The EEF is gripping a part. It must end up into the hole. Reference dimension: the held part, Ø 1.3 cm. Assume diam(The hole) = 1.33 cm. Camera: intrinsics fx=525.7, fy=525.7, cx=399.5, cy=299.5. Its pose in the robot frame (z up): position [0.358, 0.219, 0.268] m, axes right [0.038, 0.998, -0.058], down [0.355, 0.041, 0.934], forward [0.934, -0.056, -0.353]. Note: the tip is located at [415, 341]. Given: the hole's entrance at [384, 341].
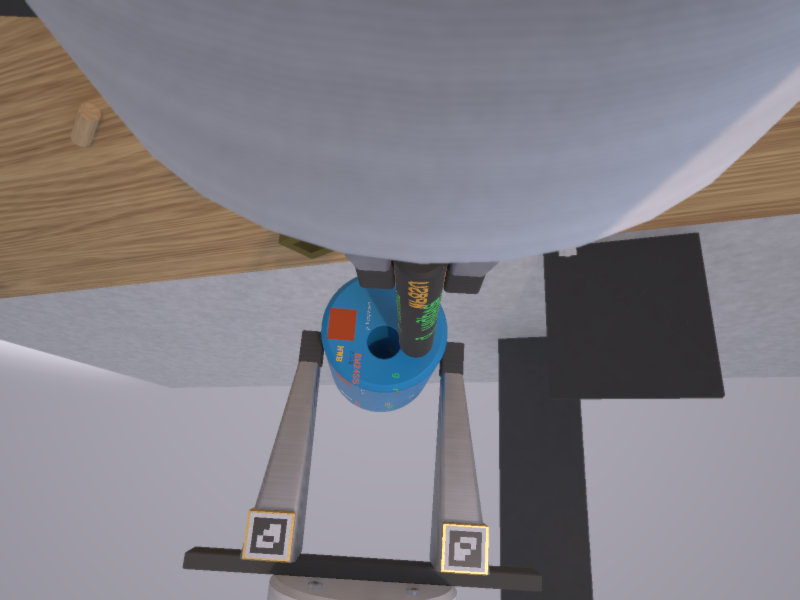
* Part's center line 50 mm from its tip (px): [418, 301]
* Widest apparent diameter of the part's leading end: 28 px
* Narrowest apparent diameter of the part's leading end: 27 px
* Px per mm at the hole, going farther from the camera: 2.5
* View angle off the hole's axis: 15°
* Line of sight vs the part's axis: 14°
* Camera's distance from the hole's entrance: 20.5 cm

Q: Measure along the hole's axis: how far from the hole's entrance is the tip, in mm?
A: Unclear from nearly end-on: probably 0 to 10 mm. A side view would settle it.
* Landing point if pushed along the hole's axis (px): [415, 342]
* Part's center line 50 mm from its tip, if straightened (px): [431, 299]

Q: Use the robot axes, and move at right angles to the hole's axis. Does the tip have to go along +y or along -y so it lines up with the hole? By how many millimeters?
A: -y, 12.2 mm

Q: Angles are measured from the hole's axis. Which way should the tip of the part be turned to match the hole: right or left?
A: Left

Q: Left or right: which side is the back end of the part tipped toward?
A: Left

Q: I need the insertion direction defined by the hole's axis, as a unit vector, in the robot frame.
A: [0.99, -0.10, -0.02]

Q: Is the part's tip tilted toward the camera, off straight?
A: No.

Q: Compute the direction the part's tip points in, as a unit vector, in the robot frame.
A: [1.00, -0.03, -0.04]
